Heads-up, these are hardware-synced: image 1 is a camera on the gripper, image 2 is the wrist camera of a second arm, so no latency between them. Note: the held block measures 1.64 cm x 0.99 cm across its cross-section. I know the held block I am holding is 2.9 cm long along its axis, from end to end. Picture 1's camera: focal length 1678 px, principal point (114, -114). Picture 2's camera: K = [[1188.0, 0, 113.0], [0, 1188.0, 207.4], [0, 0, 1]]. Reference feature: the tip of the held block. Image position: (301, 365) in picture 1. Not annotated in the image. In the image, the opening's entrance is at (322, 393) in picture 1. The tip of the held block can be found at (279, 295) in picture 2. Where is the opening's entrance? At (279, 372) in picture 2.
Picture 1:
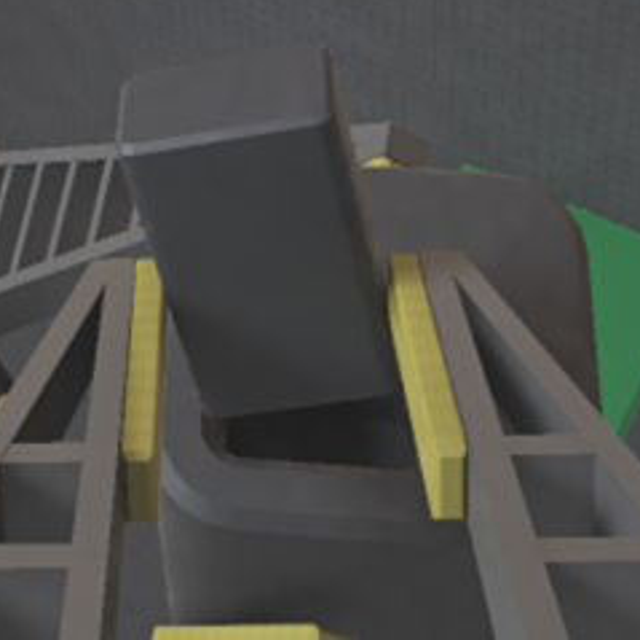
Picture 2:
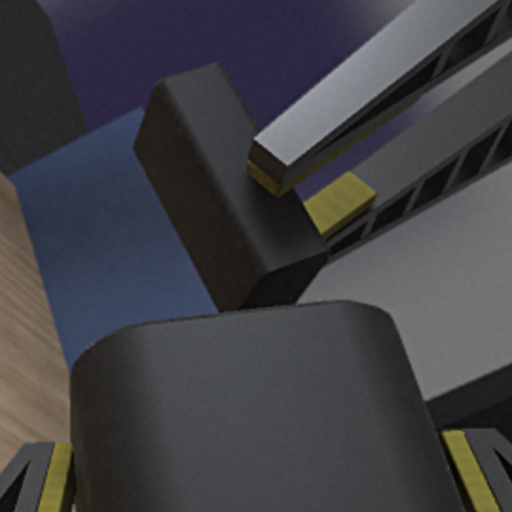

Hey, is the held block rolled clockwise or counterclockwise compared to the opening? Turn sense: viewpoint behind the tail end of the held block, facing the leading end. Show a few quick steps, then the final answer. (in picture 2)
Across its leading end, its midline runs from (248, 307) to (310, 284)
Matched to the opening, that would run from (247, 308) to (311, 282)
So it's rolled about 5° counterclockwise
Answer: Counterclockwise
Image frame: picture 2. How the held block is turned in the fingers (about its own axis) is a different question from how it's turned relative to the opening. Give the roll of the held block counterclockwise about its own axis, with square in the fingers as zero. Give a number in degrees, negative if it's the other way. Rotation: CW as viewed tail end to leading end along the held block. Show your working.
Across its leading end, its midline runs from (248, 307) to (310, 284)
Square in the fingers, that would run from (248, 306) to (310, 284)
So it's rolled about 2° clockwise
Answer: -2
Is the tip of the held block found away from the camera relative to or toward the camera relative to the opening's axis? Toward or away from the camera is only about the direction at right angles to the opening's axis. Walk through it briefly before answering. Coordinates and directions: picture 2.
Picture 2: leading end at (279, 295), opening at (279, 372)
Picture 1: leading end at (301, 365), opening at (322, 393)
Let g be the gap along the axis, d the offset away from picture 2's camera, and s the offset to the right in picture 2
s ≈ 2.6 mm
In picture 2 it looks 8.7 mm out along the axis: 0.87 g - 0.49 d + 0.01 s = 8.7
In picture 1 it looks -1.8 mm across the axis (right is positive): 0.96 d - 0.27 s = -1.8
Solving: g = 9.3 mm, d = -1.1 mm
Answer: Toward
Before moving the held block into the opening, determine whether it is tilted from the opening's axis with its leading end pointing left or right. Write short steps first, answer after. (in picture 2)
Leading end at (279, 295)
20 mm back along its center line: (204, 159)
If it were straight, that would be at (242, 170)
The difference has a component of 32.7 px left
At about 7.9 px/mm, that's 32.7 / 7.9 = 4.1 mm
Its tail end leans asin(4.1 / 20) = 12° that way, so its leading end points right
Answer: Right
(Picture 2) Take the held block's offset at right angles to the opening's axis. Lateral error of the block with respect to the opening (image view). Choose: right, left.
Right
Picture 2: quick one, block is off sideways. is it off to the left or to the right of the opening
to the right
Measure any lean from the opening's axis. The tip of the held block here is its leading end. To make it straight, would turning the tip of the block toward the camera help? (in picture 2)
Yes
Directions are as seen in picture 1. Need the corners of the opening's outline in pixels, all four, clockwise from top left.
(223, 326), (425, 340), (427, 465), (215, 449)
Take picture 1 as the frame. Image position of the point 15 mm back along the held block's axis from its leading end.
(262, 228)
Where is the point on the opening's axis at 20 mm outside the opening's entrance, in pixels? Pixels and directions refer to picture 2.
(240, 237)
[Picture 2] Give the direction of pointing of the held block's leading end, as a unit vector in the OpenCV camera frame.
[0.42, 0.82, -0.38]
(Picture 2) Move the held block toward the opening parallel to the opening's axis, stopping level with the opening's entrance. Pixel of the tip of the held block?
(299, 362)
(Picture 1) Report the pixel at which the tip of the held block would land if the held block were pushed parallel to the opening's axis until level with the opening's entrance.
(300, 415)
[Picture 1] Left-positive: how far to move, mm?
-1.8 mm
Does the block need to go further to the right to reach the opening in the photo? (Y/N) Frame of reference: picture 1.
Y
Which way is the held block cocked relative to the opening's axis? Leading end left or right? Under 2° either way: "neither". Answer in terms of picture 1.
Right
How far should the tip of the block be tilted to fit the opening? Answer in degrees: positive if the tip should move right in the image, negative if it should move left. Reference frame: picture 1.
-13°
